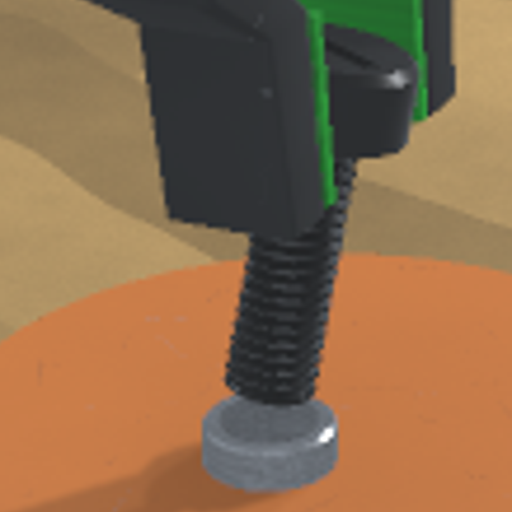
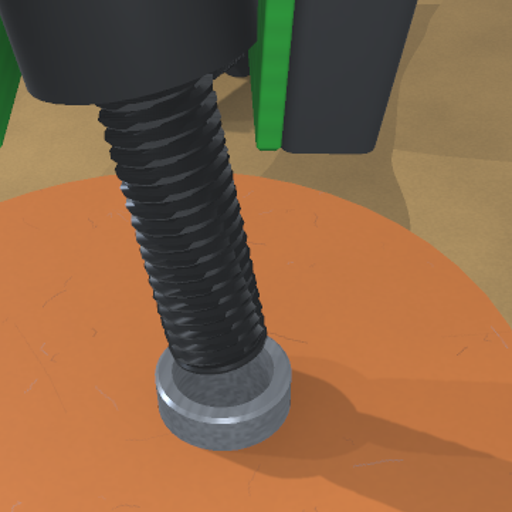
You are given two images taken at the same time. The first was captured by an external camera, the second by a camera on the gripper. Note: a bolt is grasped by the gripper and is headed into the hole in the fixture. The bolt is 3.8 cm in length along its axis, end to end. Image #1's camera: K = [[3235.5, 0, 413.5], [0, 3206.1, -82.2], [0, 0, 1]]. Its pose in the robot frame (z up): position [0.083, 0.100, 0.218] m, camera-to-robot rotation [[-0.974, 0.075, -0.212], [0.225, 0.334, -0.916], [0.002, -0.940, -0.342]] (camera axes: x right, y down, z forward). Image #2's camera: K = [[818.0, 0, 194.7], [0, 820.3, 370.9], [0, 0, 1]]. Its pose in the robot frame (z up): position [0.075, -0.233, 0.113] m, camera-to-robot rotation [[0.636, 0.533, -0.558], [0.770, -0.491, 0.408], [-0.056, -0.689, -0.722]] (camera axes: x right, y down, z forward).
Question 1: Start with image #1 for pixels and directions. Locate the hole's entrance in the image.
[269, 419]
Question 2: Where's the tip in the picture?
[268, 388]
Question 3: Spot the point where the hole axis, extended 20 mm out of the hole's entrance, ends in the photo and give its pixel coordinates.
[266, 248]
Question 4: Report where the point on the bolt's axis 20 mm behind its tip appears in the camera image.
[301, 211]
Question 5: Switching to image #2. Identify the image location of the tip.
[219, 345]
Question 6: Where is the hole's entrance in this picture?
[222, 368]
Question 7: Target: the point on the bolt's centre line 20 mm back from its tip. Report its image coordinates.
[172, 163]
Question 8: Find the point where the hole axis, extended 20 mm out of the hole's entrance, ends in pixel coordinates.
[215, 207]
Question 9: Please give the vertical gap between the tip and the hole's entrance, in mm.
3.6
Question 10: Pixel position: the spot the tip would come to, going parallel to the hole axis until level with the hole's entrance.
[220, 369]
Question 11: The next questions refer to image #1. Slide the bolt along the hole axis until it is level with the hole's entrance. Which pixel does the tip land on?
[269, 418]
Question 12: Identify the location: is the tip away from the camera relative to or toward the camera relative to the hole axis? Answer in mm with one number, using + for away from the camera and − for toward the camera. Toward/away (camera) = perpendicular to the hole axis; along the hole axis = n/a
0.3
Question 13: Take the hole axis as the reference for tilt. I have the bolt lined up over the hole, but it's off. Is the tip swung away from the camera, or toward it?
Toward the camera.
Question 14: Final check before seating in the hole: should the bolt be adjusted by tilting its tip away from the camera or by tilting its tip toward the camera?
It should be adjusted by tilting its tip 5.1° away from the camera.
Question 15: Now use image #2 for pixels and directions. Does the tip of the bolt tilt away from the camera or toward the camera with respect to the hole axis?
Toward
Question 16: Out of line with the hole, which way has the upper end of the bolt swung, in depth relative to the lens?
Away from the lens
